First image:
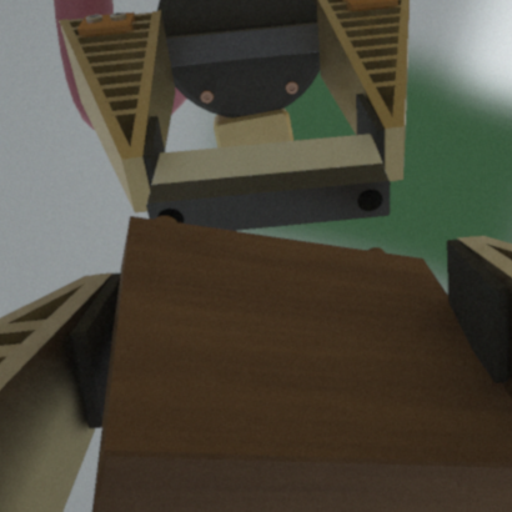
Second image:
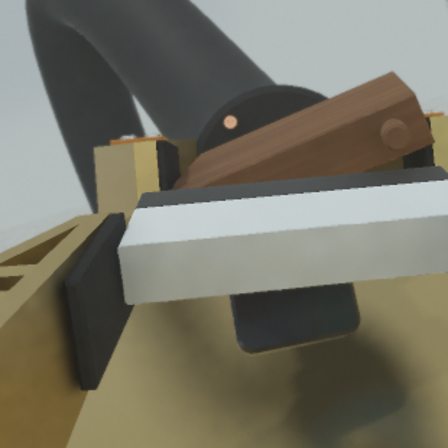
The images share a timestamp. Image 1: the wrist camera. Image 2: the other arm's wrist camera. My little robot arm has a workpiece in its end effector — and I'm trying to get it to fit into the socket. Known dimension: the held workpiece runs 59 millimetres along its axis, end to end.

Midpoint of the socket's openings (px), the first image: (271, 209)
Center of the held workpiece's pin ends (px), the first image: (274, 242)
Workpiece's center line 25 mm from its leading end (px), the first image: (297, 319)
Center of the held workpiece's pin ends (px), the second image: (291, 182)
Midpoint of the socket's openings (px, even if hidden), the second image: (295, 203)
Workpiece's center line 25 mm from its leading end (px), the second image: (297, 156)
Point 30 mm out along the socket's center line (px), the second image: (285, 159)
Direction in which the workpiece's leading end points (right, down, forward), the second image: [-0.03, 0.19, -0.98]
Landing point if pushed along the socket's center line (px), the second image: (296, 203)
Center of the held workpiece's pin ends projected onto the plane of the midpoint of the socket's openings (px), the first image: (272, 210)
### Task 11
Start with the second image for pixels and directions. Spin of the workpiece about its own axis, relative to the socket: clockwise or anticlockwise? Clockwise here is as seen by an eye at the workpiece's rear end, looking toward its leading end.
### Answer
Clockwise
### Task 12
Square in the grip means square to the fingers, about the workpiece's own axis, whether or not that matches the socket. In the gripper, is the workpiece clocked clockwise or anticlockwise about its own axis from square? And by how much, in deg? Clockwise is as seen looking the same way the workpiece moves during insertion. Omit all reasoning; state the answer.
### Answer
Clockwise, 19.6°
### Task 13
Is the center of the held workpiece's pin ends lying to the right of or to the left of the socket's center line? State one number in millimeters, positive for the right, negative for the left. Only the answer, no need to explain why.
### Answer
0.2
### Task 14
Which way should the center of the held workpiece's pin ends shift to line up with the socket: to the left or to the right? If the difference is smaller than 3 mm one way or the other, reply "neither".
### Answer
neither
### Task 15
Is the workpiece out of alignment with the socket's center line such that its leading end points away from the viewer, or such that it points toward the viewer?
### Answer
Toward
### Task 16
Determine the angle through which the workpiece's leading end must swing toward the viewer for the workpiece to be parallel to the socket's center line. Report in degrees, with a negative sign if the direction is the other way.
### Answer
-4.4
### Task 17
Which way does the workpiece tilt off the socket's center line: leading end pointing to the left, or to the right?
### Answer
Left
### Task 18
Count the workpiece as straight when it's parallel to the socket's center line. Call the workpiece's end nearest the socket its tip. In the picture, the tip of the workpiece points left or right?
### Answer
left
